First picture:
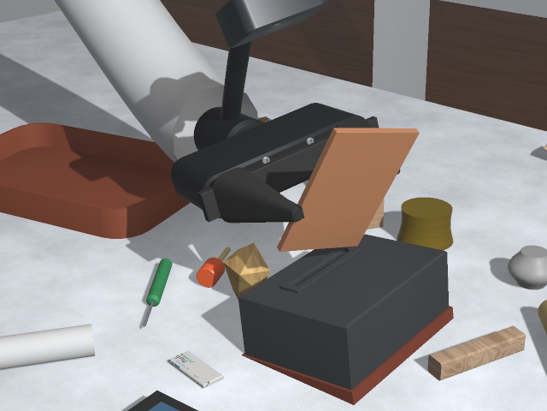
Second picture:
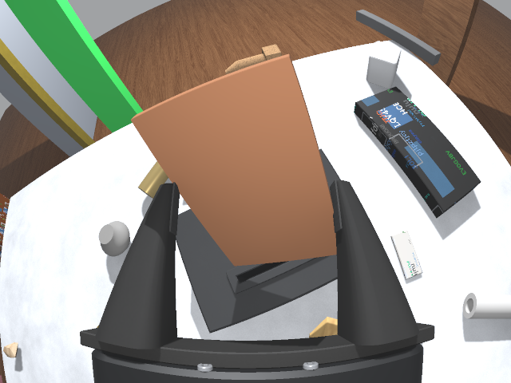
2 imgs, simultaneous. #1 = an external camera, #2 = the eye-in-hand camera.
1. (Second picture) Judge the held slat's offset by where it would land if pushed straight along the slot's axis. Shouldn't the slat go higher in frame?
Yes
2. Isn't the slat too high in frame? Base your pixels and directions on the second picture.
No
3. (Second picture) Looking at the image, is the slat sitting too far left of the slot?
No
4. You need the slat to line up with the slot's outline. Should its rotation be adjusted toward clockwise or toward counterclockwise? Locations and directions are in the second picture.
It should be adjusted toward counterclockwise.
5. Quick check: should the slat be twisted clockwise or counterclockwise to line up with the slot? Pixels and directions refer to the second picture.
counterclockwise
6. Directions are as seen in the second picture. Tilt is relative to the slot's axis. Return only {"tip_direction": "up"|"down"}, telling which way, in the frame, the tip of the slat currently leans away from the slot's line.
{"tip_direction": "down"}
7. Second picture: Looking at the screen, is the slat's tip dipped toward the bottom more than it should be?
Yes
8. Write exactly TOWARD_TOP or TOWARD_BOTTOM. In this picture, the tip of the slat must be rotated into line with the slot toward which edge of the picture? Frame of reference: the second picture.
TOWARD_TOP
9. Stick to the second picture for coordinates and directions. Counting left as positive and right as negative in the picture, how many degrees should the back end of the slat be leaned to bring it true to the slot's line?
-13°
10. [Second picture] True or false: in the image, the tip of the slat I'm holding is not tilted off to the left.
True
